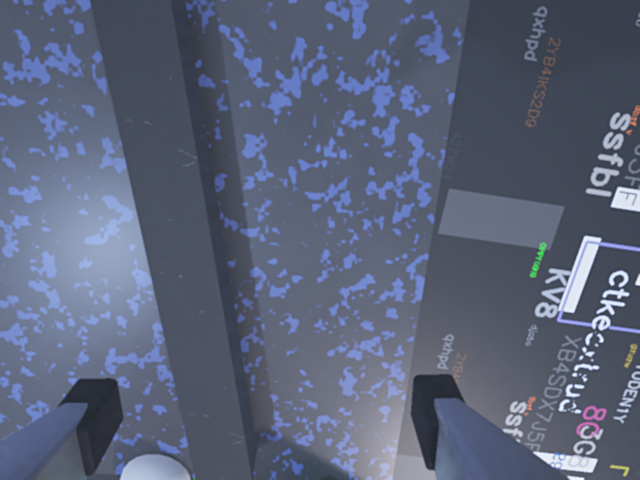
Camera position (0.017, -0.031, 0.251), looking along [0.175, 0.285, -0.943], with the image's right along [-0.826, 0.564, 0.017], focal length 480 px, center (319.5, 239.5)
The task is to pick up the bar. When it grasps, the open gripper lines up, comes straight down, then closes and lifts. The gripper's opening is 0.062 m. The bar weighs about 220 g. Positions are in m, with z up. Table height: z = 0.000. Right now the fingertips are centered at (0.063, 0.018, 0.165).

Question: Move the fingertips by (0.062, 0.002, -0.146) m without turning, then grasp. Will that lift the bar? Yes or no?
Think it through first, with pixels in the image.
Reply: Open fingertips: (139, 278) and (258, 277)
Their height above the table: 0.018 m
Way in: clear.
The fingers overlap it by 0.009 m from their tips.
Width at the pads: 0.033 m
Once gripped, the pads press on it about 5° from head-on.
Weight: about 220 g
Center of mass: (191, 271), 0.002 m horizontally from the middle of where it's gripped
The pads can hold that.
Answer: Yes
